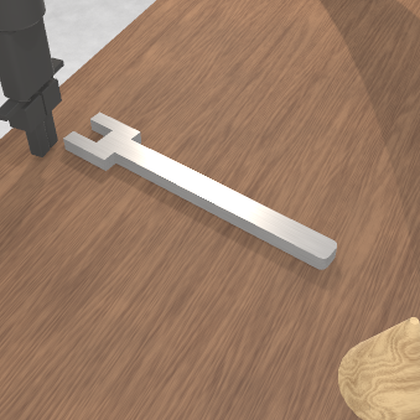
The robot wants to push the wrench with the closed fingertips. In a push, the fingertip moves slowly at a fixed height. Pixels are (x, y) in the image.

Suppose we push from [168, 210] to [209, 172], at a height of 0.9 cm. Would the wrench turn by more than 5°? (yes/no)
yes
